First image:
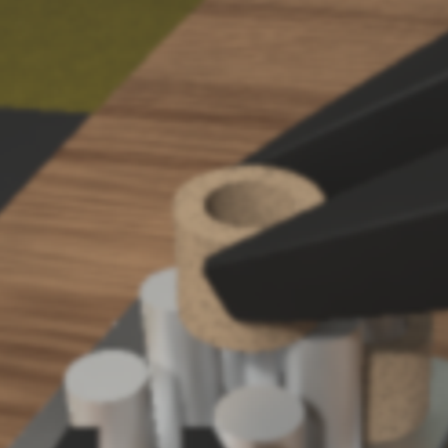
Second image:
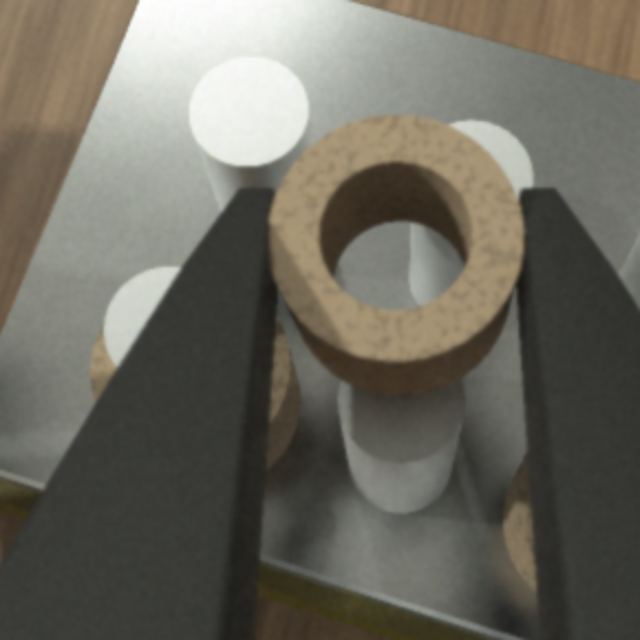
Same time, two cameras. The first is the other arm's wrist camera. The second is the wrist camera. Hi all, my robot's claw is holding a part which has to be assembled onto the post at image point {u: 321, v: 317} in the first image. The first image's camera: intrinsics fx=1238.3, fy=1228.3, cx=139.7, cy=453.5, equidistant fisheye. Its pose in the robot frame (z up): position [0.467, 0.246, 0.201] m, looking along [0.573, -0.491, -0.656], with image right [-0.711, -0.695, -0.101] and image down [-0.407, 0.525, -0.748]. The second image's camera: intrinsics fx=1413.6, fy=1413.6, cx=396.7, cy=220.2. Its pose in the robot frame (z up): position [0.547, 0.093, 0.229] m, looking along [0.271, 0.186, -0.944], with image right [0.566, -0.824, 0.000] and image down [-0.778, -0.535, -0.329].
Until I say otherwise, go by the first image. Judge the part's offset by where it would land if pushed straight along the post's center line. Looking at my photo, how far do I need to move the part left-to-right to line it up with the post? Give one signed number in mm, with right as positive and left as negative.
+12 mm
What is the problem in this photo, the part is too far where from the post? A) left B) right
A
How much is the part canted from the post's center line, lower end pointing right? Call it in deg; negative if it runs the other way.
-3
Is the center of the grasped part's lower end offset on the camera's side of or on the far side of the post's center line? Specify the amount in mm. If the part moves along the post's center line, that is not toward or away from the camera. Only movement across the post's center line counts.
far side, 1 mm
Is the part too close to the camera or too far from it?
Too far
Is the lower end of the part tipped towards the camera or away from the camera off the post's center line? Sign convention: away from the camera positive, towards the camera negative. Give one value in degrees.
2
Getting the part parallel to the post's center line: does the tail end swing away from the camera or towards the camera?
away
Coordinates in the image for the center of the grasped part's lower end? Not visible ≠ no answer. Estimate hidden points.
(249, 308)
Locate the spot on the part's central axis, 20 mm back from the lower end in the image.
(249, 209)
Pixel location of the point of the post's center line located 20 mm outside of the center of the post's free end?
(319, 217)
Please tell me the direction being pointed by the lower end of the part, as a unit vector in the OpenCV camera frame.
[0.05, 0.73, 0.68]
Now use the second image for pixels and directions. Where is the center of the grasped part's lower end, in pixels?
(400, 286)
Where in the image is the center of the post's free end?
(401, 399)
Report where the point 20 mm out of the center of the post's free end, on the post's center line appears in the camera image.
(402, 355)
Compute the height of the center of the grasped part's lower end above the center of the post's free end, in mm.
2 mm
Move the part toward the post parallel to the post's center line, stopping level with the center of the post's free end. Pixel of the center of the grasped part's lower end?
(400, 290)
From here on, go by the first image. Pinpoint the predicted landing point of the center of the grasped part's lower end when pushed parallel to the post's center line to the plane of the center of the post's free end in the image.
(249, 316)
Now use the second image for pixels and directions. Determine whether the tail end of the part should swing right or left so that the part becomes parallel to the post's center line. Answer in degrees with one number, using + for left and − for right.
-1
